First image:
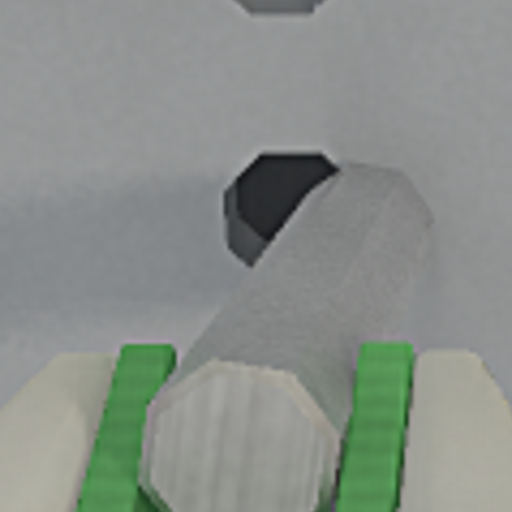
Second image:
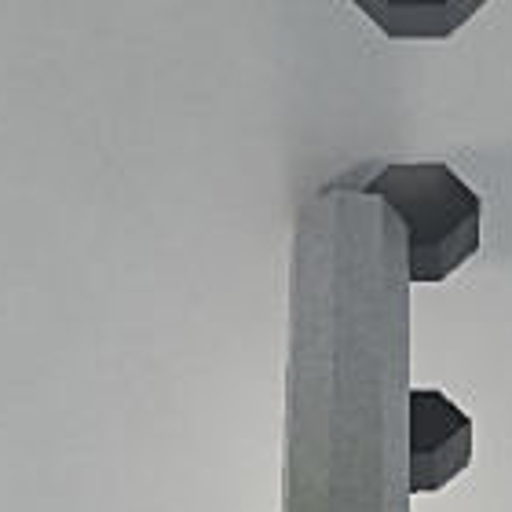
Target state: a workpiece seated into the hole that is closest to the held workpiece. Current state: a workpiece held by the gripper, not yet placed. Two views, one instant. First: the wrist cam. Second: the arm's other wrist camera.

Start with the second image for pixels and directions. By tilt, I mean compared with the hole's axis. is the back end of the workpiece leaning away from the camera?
yes
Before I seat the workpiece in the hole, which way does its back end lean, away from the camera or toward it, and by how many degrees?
Away from the camera, by 12.2 degrees.
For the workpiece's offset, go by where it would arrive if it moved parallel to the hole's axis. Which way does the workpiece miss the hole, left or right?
left
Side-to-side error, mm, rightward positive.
-4.4 mm
